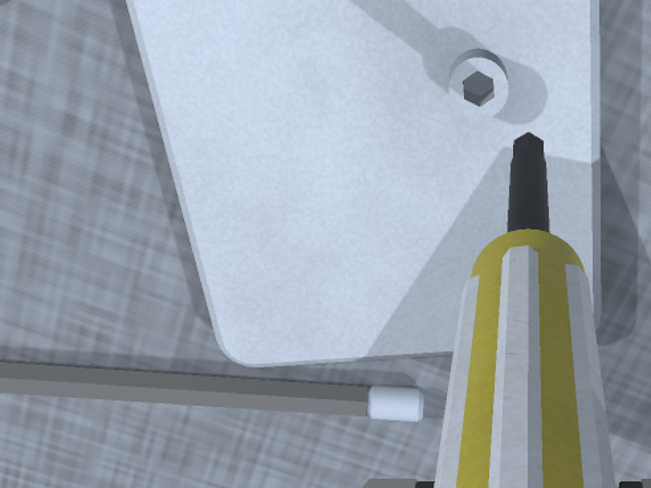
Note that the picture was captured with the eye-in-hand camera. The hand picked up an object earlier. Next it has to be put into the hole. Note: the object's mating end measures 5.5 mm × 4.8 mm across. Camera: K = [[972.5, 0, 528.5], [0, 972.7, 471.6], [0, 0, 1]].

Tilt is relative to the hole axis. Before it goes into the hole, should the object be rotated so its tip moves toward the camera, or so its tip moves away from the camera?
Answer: It should be rotated so its tip moves toward the camera.

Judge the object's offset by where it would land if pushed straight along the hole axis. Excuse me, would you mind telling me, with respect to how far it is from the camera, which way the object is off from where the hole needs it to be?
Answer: Too far from the camera

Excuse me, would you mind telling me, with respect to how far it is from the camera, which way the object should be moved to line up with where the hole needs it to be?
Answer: Nearer the camera

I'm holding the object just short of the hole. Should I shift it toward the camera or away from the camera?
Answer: I should shift it toward the camera.

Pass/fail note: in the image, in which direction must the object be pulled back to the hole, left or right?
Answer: Left

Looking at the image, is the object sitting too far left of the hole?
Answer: No

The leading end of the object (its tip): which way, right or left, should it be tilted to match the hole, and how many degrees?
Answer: Left, 3°

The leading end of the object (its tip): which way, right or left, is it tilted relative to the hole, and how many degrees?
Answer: Right, 3°

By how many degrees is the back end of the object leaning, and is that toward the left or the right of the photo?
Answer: 3°, toward the left.
